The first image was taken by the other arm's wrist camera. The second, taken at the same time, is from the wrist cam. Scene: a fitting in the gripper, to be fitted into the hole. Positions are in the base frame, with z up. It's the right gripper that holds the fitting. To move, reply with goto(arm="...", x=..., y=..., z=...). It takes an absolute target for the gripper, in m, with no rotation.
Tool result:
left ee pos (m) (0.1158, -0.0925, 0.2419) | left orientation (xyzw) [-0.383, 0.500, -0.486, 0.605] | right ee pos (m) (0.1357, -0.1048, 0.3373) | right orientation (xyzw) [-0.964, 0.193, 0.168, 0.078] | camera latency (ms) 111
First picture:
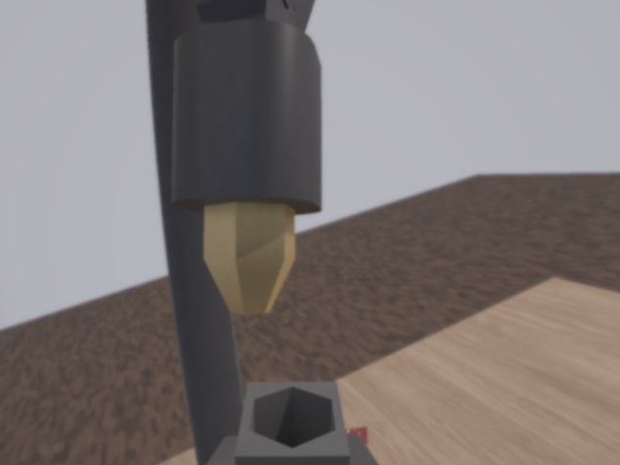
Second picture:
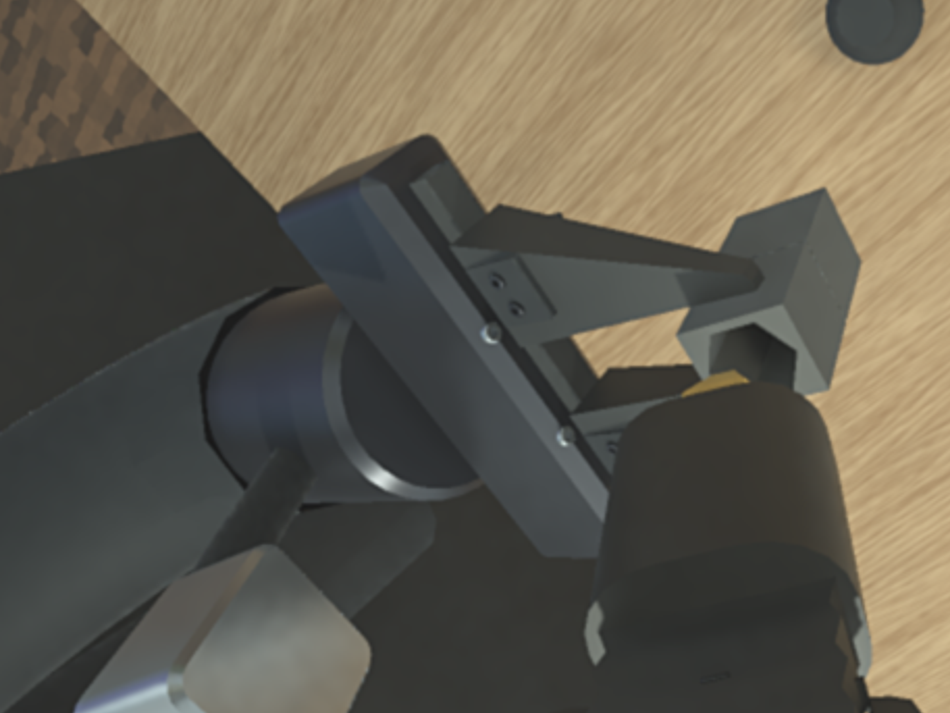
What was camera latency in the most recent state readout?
111 ms

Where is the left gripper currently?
(0.1158, -0.0925, 0.2419)
